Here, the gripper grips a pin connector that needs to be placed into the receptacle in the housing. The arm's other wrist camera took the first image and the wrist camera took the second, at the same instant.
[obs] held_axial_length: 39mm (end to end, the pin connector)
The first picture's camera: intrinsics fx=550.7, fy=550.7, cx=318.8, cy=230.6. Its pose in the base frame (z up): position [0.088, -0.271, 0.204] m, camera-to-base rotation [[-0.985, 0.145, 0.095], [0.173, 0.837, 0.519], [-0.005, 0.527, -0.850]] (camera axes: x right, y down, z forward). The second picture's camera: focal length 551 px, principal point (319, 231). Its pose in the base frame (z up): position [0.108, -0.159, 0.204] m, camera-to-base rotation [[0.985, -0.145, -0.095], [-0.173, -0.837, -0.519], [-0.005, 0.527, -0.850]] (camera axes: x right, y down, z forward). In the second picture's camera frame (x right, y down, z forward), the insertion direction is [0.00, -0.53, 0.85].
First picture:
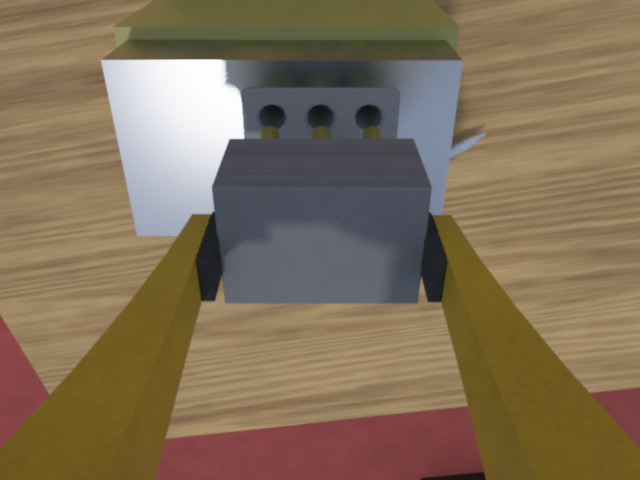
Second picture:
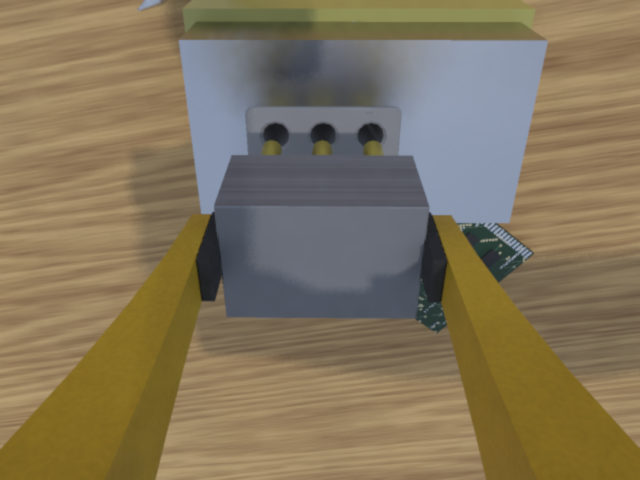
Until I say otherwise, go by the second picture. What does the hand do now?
It's lined up and straight, so guide it straight in.
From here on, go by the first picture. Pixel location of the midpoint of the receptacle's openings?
(320, 141)
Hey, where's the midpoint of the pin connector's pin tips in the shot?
(321, 158)
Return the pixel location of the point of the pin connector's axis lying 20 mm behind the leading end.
(321, 198)
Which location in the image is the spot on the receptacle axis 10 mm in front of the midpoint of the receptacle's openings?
(320, 157)
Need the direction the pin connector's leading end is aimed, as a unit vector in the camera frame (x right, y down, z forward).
[0.00, -0.53, 0.85]
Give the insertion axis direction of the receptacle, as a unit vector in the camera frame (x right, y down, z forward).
[0.00, -0.53, 0.85]
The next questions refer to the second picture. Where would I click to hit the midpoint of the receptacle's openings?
(323, 158)
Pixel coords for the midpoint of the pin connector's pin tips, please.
(322, 172)
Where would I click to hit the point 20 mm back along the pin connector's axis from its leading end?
(321, 213)
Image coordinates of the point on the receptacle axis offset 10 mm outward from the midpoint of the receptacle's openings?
(323, 175)
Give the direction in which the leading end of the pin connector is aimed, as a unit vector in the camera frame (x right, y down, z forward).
[0.01, -0.53, 0.85]
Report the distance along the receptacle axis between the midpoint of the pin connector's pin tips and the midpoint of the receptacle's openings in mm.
9.7 mm
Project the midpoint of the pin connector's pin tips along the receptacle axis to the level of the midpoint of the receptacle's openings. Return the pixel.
(322, 156)
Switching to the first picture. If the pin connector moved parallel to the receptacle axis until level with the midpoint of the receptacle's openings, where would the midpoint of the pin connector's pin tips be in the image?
(321, 143)
